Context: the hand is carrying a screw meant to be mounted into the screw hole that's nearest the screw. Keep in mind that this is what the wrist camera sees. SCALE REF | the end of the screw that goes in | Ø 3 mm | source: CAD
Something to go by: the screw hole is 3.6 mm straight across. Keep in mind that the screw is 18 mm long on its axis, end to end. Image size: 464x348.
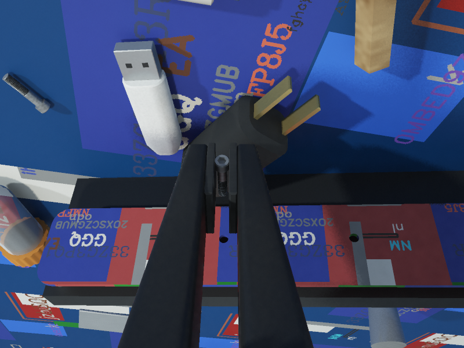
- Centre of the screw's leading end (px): [223, 193]
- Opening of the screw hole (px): [223, 238]
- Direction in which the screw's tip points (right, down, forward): [0.00, 0.57, 0.82]
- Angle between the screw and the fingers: 73.3°
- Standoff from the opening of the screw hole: 31.5 mm
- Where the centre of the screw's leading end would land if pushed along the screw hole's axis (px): [231, 237]
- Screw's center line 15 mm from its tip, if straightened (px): [217, 165]

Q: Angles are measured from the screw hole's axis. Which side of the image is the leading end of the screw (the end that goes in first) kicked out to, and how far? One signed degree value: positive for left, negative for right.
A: 4.6°

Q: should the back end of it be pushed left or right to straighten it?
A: left

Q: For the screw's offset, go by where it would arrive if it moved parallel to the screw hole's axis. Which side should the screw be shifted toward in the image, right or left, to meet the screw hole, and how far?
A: Left, 2.9 mm
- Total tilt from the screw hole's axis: 5.0°
